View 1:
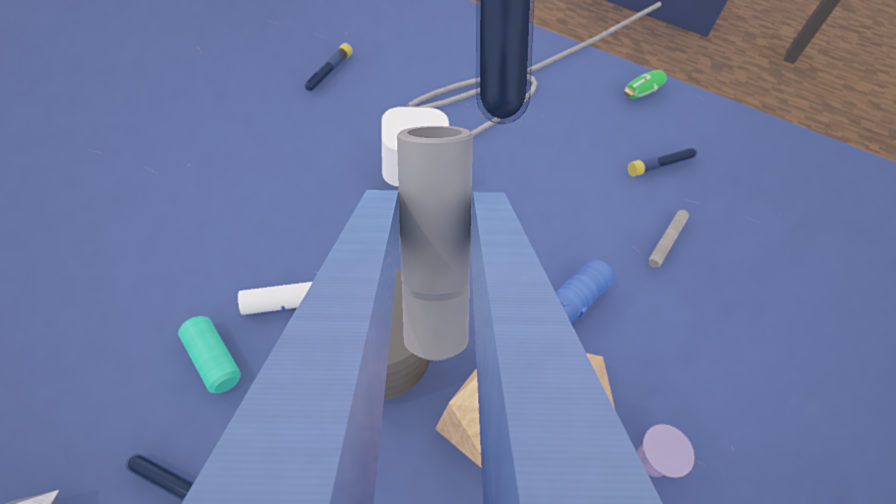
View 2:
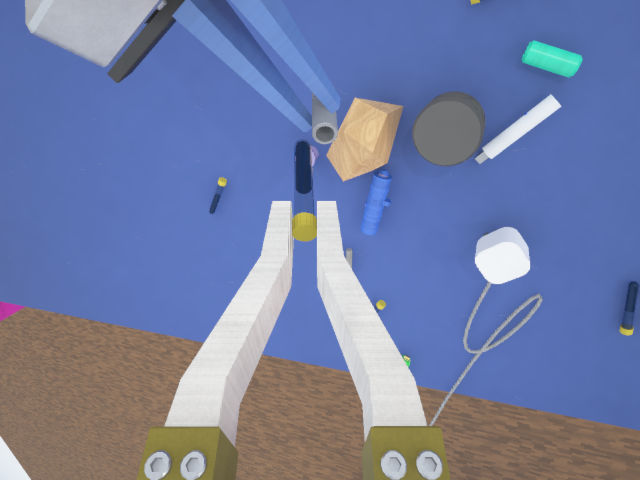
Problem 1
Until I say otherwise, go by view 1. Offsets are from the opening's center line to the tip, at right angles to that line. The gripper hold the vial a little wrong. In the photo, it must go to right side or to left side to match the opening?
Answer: Left side
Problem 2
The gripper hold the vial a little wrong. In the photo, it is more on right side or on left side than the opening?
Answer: Right side
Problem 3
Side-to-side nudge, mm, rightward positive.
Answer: -10 mm
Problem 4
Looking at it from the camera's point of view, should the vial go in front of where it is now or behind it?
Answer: behind
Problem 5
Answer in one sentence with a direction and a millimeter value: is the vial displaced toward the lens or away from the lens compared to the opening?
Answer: It is displaced 4 mm toward the lens.
